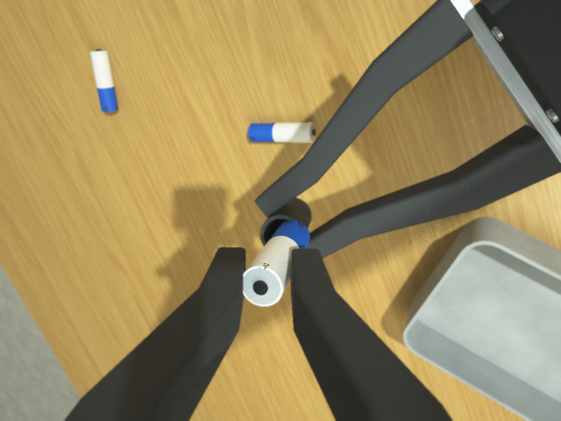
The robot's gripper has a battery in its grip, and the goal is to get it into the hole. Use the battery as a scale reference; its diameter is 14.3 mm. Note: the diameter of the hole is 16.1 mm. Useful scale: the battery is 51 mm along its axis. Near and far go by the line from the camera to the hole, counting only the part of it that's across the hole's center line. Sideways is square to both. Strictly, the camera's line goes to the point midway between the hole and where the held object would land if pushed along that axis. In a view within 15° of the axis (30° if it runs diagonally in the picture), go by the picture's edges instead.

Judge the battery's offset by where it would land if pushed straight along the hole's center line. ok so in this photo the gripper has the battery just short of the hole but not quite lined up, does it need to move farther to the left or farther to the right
farther to the left
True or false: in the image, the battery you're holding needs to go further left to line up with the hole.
True
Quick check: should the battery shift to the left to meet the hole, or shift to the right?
It should shift to the left.
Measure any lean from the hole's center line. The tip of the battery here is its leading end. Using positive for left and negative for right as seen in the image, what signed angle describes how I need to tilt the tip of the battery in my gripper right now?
3°
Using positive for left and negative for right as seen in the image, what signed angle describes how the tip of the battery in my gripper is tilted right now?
-3°
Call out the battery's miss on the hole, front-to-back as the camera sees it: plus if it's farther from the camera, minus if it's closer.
-5 mm
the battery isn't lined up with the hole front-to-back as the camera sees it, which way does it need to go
back, away from the camera
